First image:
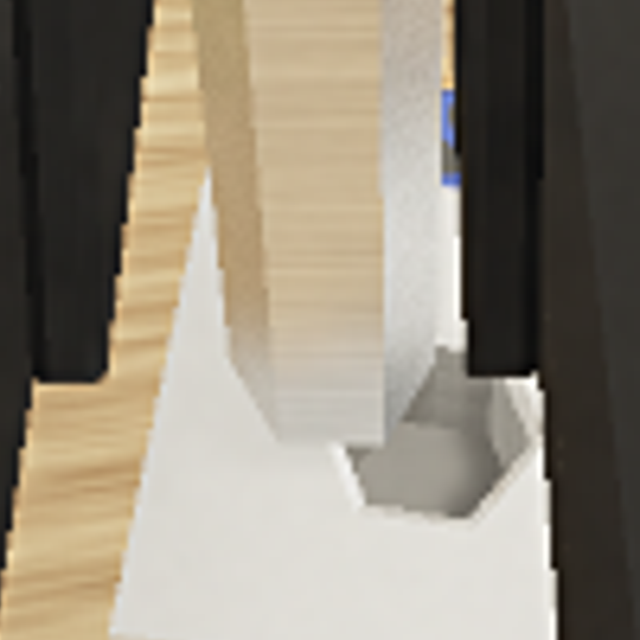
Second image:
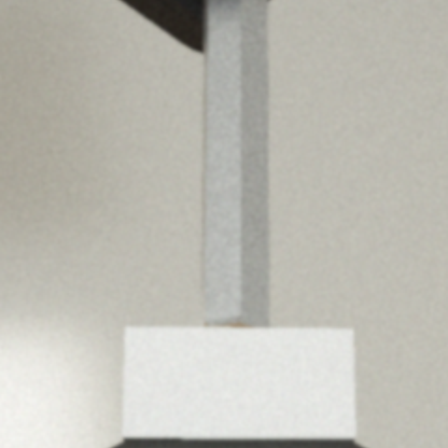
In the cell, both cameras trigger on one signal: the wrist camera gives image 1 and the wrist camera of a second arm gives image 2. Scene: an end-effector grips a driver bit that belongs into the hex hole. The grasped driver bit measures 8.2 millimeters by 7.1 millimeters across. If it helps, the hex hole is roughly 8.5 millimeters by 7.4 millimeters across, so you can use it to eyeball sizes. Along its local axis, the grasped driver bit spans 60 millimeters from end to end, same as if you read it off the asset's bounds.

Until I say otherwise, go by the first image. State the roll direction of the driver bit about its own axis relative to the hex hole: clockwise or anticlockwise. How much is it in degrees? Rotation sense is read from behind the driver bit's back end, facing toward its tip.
anticlockwise, 9.5°
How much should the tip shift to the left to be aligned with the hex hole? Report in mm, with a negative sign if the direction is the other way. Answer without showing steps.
-4
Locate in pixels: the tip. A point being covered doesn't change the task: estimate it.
[333, 364]
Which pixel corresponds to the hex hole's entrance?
[430, 423]
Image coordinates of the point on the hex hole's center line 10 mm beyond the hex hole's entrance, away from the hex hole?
[432, 328]
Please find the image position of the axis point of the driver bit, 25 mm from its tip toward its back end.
[321, 81]
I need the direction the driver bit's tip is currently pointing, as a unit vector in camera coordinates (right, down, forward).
[-0.03, 0.53, 0.85]
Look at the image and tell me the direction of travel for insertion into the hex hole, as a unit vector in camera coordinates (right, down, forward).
[-0.03, 0.53, 0.85]
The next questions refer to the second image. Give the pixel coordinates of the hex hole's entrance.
[239, 375]
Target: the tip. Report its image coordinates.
[234, 336]
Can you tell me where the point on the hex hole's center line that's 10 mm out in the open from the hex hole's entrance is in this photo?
[240, 288]
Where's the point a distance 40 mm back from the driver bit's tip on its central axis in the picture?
[235, 25]
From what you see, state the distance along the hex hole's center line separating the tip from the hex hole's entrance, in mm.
6 mm
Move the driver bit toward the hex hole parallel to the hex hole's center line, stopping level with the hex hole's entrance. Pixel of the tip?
[234, 389]
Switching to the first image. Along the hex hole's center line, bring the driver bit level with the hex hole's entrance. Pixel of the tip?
[335, 423]
